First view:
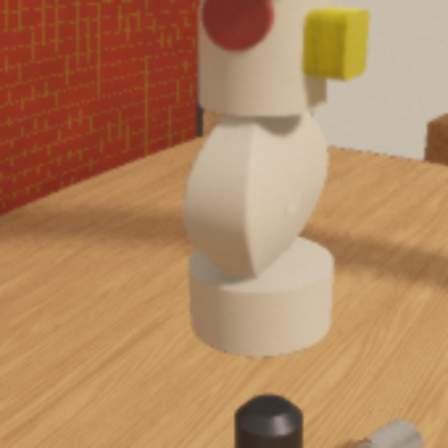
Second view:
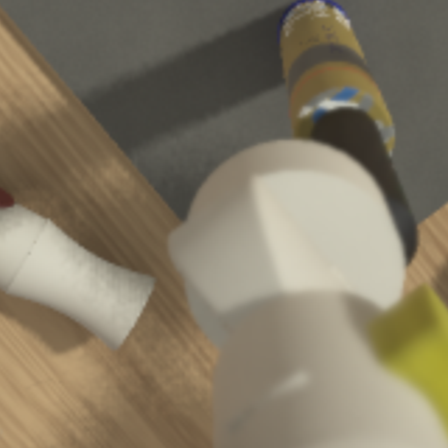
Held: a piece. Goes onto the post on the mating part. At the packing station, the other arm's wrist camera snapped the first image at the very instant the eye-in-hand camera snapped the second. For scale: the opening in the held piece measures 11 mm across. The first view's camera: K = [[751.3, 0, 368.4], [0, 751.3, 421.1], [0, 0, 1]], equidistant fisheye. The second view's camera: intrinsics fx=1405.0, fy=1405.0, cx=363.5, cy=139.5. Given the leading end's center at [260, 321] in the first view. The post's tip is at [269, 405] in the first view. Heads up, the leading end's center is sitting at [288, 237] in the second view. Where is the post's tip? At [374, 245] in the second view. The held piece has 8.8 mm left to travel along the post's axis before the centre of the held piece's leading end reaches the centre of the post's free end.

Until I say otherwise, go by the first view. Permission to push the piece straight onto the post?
No. Swing the piece's tail end 3.3 degrees to the far side, pivoting on its leading end. Shift the piece 2 mm right and 11 mm to the near side. Then slide it straight on.
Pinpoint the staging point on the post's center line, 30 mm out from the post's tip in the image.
[274, 214]
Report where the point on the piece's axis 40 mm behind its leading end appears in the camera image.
[263, 68]
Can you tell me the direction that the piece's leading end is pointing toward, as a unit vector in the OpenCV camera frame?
[-0.07, 0.80, 0.59]
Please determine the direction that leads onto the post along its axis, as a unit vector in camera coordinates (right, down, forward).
[-0.09, 0.84, 0.54]
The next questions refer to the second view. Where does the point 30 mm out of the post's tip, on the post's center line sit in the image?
[403, 345]
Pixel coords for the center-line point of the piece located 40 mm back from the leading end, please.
[322, 413]
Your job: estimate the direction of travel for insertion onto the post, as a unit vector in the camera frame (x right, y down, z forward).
[-0.08, -0.24, 0.97]
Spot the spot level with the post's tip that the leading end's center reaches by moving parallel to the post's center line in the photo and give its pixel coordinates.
[286, 213]
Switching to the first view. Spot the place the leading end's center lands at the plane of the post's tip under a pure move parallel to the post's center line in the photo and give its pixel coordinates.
[260, 370]
